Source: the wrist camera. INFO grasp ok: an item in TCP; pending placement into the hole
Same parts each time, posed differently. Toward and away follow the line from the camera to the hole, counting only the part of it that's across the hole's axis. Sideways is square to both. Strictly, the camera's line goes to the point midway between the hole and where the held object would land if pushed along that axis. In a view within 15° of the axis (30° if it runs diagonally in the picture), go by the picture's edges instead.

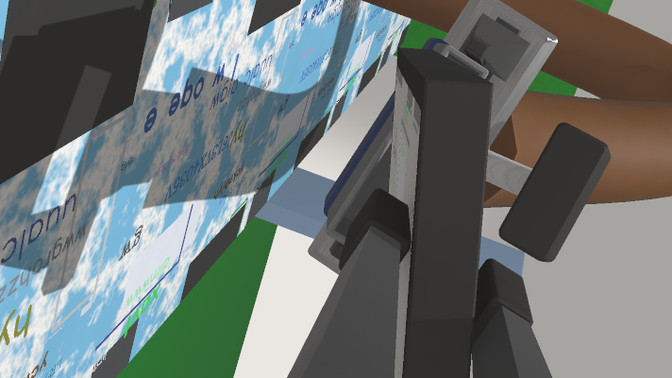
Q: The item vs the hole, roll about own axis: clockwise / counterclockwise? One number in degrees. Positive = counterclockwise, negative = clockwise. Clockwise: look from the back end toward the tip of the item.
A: 29
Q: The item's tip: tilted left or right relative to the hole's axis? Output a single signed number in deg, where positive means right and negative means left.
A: 2
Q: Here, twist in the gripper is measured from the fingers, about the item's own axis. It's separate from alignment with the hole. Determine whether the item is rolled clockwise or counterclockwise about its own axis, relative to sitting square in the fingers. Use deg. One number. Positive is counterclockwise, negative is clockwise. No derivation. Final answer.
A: 29
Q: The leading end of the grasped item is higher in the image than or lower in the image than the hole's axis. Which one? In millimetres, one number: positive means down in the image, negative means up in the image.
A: 0.1
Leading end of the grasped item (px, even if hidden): [407, 153]
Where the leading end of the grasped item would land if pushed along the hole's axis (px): [407, 152]
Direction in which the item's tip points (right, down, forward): [-0.08, -0.13, 0.99]

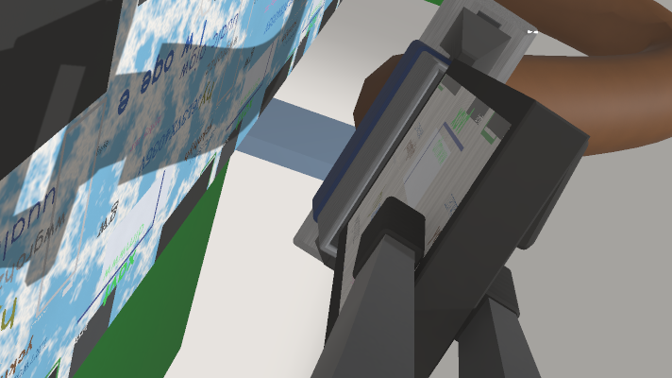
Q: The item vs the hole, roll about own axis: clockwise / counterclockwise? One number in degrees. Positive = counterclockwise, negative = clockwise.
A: -1
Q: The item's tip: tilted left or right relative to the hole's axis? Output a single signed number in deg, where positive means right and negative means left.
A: 2
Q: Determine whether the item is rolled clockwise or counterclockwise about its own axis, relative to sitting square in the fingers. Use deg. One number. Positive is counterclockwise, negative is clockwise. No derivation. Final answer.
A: 0
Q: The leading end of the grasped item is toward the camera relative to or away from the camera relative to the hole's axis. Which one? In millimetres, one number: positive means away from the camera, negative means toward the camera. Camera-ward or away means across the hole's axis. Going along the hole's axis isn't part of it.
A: -4.0
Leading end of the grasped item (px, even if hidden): [410, 155]
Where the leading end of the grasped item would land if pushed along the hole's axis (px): [408, 151]
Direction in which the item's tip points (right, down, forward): [-0.08, -0.13, 0.99]

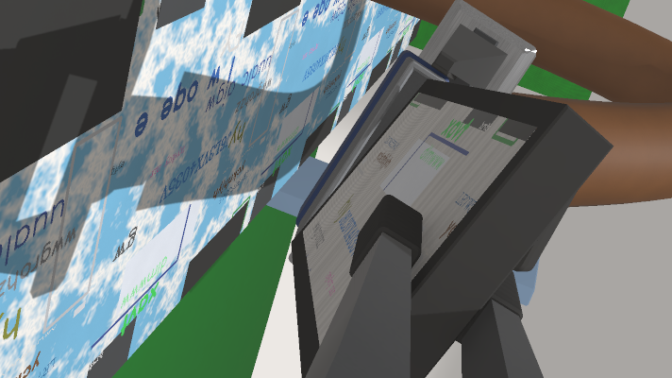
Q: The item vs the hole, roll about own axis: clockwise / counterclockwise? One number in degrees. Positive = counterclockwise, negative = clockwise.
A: -8
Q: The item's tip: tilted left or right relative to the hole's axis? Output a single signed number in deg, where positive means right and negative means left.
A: -6
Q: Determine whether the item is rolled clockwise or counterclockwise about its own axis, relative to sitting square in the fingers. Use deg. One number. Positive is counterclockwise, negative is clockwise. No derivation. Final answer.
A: -7
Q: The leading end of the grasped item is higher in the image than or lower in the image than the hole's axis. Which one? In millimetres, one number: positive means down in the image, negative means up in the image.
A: -0.2
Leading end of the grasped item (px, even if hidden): [372, 170]
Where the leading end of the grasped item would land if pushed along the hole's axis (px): [372, 167]
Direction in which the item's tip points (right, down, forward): [-0.18, -0.08, 0.98]

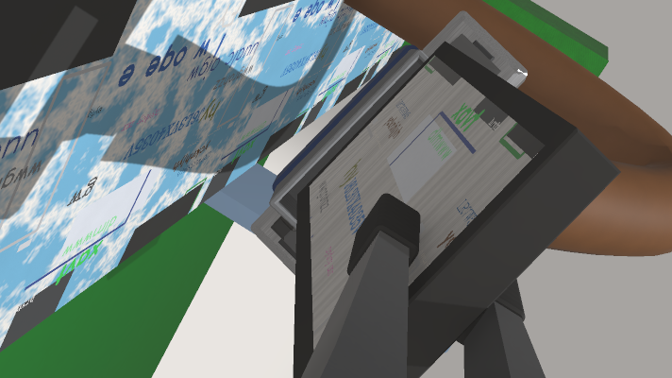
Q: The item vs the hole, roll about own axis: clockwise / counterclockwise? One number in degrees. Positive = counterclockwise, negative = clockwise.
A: 1
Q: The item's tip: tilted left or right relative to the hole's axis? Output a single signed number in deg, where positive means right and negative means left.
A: -2
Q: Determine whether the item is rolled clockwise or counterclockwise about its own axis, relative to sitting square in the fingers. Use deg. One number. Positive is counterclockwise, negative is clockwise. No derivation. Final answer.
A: -11
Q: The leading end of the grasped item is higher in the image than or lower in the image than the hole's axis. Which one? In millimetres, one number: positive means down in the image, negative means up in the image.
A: -6.1
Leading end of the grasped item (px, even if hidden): [383, 129]
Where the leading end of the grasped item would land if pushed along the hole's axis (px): [380, 124]
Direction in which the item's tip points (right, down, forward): [-0.15, -0.20, 0.97]

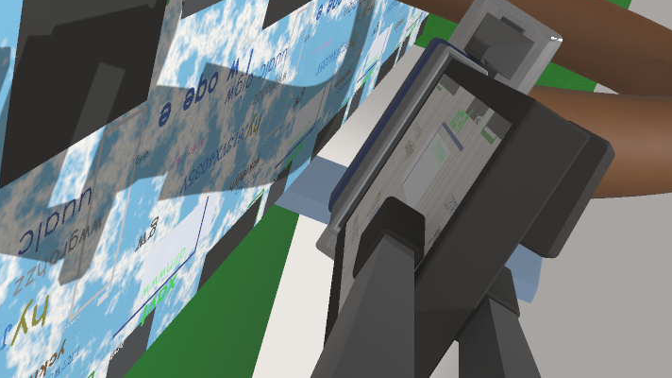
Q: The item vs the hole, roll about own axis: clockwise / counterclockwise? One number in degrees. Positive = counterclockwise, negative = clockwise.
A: 0
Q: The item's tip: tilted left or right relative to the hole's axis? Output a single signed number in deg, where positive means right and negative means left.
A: 0
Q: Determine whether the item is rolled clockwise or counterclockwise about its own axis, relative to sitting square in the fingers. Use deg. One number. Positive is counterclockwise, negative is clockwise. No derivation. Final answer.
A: 0
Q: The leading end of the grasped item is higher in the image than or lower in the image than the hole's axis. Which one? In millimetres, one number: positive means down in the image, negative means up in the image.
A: 0.0
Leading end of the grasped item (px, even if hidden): [409, 155]
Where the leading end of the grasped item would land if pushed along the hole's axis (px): [407, 151]
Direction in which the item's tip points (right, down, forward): [-0.08, -0.13, 0.99]

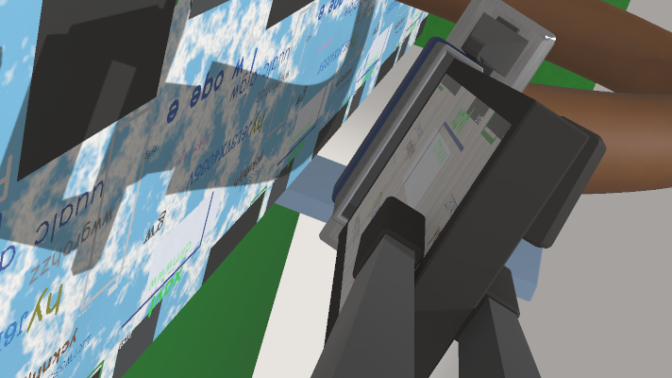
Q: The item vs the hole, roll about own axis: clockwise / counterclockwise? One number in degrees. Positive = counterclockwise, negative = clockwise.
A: 0
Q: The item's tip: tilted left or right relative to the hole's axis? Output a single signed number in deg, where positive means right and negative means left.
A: 0
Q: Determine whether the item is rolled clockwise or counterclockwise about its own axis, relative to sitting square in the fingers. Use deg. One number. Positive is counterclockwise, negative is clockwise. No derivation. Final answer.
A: 0
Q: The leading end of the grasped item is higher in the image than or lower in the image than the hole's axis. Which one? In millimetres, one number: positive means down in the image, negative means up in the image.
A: 0.0
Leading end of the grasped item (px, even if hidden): [410, 155]
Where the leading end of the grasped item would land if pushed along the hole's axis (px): [407, 144]
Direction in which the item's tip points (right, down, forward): [-0.08, -0.13, 0.99]

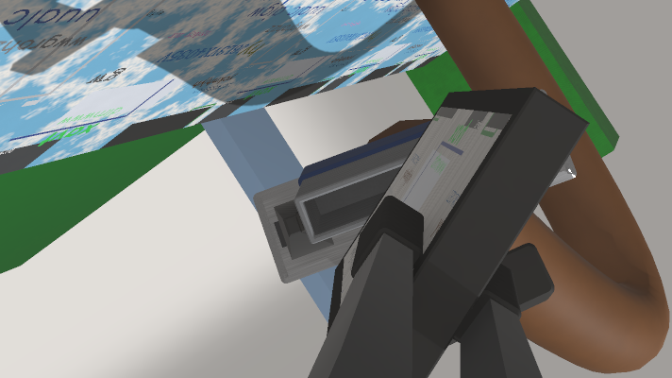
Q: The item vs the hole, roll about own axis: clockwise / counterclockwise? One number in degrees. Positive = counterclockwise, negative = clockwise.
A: 37
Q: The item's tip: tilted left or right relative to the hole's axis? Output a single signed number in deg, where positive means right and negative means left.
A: -1
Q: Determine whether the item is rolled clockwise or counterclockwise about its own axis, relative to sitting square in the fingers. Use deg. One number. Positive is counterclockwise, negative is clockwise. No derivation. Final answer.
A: 0
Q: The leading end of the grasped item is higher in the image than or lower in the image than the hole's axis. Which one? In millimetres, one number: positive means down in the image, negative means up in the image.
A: 0.2
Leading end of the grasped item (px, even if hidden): [406, 189]
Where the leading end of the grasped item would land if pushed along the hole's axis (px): [405, 184]
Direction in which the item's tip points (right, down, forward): [-0.09, -0.03, 1.00]

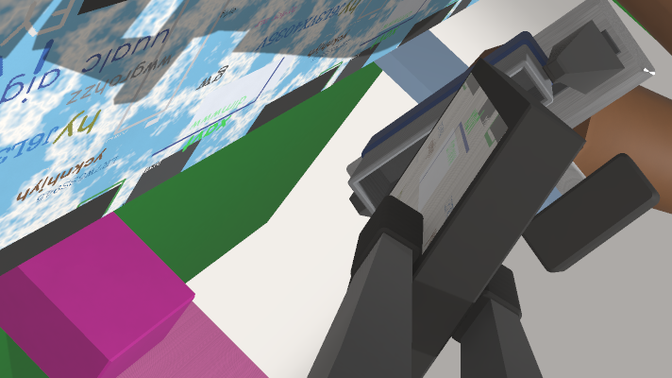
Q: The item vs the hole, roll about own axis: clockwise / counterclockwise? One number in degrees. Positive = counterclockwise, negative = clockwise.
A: 20
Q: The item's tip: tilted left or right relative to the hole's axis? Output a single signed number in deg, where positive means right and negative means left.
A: -4
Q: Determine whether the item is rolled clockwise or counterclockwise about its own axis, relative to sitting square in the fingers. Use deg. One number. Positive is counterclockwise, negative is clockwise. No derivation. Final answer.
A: 0
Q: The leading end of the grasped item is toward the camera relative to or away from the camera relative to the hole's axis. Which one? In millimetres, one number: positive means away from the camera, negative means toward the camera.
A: 2.7
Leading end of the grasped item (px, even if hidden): [435, 154]
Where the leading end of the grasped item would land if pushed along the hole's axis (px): [438, 147]
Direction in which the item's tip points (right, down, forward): [-0.01, -0.13, 0.99]
